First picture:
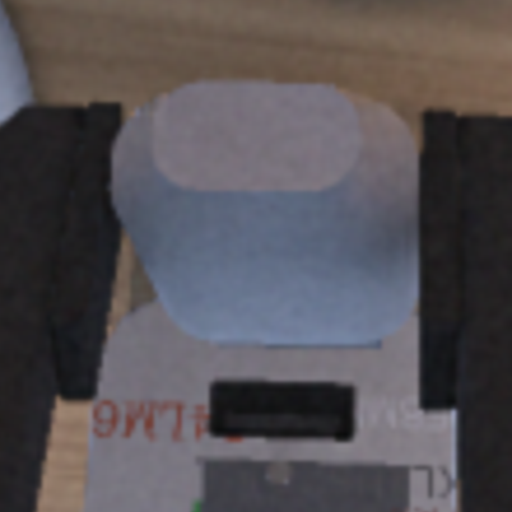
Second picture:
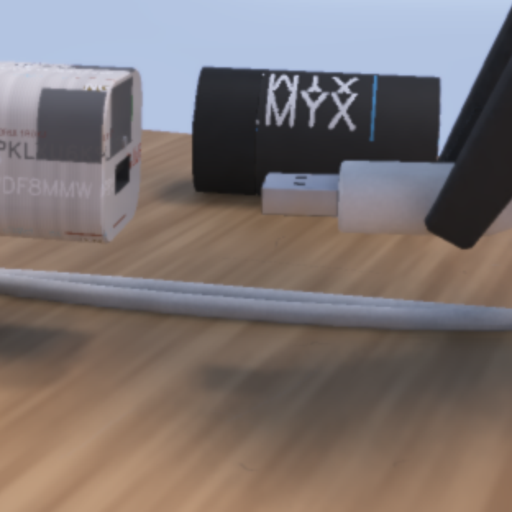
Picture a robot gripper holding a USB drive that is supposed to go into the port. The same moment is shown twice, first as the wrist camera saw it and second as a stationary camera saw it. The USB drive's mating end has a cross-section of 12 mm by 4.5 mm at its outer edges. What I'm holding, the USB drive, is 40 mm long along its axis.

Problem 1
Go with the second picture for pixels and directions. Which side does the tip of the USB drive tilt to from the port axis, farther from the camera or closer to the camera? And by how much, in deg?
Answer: closer, 1°
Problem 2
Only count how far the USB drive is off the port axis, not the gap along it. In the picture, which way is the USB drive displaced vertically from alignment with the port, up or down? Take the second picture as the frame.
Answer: Down
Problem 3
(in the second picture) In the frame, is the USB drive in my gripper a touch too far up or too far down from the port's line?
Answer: down
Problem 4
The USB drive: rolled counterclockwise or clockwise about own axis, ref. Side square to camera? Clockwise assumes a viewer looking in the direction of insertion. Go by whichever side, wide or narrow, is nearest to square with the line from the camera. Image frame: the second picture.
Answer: counterclockwise
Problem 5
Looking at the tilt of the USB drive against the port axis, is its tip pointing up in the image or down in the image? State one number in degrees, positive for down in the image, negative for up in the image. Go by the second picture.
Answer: 2
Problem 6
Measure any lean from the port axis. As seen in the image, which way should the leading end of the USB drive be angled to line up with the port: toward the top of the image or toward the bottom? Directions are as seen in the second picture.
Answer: top
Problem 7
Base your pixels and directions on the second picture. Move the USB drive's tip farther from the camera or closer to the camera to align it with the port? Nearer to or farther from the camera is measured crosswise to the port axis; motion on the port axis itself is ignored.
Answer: farther
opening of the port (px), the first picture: (282, 409)
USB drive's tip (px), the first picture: (300, 319)
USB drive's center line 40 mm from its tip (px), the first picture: (255, 136)
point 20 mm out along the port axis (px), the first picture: (271, 348)
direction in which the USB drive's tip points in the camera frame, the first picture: [0.05, 0.38, 0.92]
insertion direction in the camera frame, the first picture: [0.02, 0.41, 0.91]
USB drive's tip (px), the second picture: (264, 193)
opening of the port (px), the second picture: (122, 174)
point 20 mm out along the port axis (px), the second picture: (243, 181)
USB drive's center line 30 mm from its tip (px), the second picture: (455, 199)
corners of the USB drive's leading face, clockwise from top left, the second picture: (267, 172), (267, 199), (261, 215), (261, 186)
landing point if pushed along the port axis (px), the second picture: (119, 184)
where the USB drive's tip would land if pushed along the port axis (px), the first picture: (309, 396)
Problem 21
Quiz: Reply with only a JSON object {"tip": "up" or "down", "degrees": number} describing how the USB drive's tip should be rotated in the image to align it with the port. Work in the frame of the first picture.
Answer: {"tip": "down", "degrees": 2}
